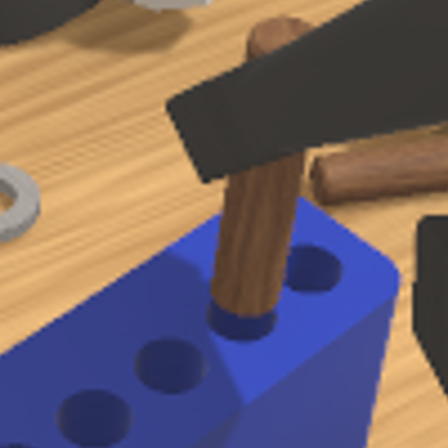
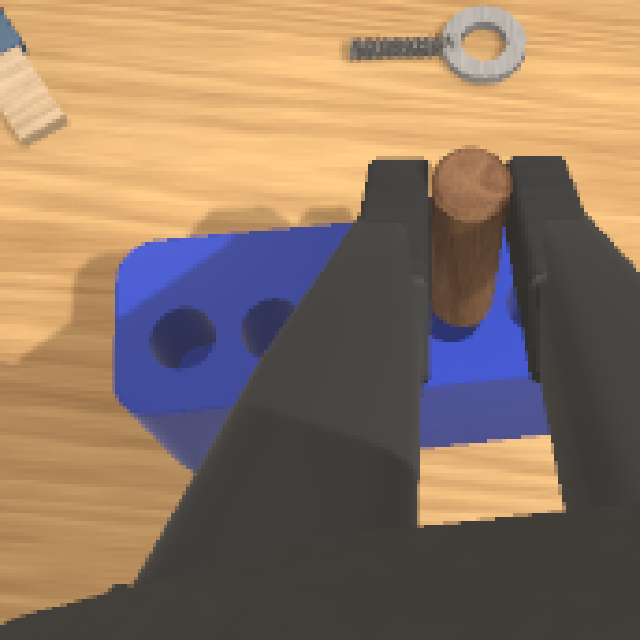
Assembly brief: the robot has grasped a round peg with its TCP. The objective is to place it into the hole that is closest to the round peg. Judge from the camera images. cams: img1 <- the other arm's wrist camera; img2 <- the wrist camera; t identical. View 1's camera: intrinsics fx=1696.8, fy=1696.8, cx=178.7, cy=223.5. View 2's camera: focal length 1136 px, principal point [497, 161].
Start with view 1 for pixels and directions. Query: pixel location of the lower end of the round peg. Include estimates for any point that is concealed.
[244, 293]
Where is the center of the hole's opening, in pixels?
[241, 315]
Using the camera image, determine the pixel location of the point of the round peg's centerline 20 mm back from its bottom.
[261, 198]
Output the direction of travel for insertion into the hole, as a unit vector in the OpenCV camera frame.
[-0.05, 0.72, 0.69]
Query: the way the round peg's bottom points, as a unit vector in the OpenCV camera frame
[-0.09, 0.71, 0.70]
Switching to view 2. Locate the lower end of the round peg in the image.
[461, 298]
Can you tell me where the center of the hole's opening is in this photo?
[451, 311]
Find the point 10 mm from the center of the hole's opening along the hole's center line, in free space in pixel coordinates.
[451, 291]
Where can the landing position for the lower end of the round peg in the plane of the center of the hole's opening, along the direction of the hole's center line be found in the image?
[461, 302]
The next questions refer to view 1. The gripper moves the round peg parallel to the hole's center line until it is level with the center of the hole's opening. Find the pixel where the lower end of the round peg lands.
[243, 304]
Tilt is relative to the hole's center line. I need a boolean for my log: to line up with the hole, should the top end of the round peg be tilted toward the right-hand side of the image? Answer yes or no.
no
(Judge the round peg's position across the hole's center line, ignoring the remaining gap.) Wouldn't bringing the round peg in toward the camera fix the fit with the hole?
Yes
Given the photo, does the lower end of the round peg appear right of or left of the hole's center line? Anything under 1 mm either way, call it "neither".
neither
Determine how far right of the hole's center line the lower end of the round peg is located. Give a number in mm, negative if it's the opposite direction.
0.1
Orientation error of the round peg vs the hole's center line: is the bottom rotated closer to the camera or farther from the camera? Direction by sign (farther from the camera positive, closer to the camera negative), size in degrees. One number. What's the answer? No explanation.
1
